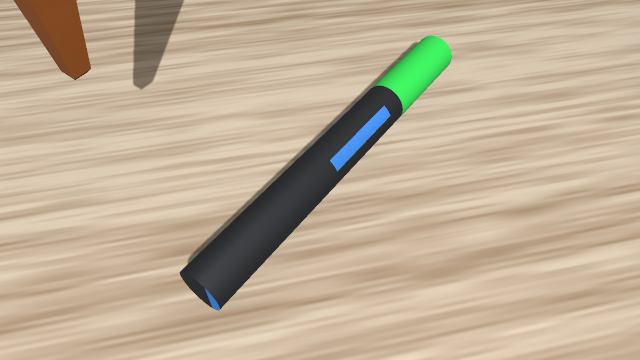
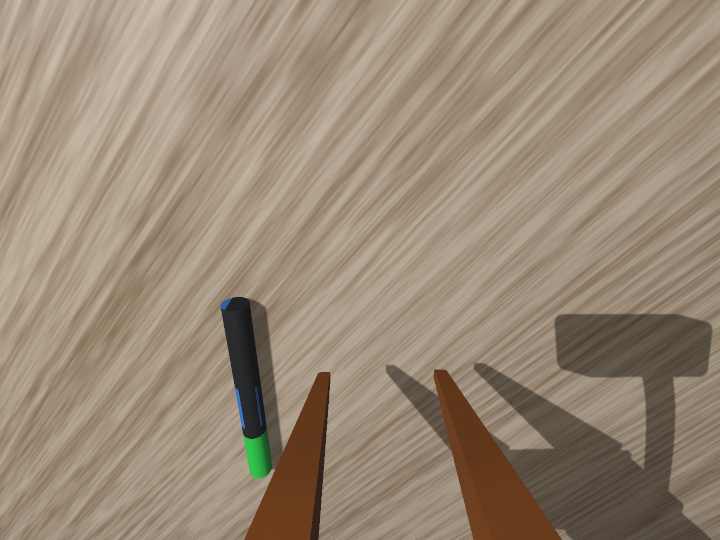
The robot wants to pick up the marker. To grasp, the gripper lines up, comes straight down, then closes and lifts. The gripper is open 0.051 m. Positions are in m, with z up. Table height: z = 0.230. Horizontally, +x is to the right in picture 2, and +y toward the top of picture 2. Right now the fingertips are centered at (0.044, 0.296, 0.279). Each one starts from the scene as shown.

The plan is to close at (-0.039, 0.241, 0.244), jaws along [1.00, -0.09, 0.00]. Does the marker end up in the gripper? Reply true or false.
false

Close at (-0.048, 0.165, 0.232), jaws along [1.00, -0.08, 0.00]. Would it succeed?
No

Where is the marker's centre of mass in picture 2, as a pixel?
(249, 396)
